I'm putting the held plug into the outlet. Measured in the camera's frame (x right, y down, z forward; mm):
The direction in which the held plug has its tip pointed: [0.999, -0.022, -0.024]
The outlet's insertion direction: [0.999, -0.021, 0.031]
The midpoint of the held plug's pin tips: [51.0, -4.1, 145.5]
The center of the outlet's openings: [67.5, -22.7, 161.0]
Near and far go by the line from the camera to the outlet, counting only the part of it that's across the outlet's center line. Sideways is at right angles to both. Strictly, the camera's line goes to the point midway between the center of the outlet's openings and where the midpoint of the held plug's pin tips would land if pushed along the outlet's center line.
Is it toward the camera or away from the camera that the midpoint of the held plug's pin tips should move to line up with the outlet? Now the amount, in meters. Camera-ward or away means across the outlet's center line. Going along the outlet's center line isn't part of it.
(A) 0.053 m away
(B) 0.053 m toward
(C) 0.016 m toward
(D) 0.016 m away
D
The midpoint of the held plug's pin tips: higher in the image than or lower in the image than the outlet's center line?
lower
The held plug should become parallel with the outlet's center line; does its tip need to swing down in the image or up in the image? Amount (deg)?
0 degrees
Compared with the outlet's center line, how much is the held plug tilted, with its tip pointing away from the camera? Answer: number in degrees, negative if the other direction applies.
-3
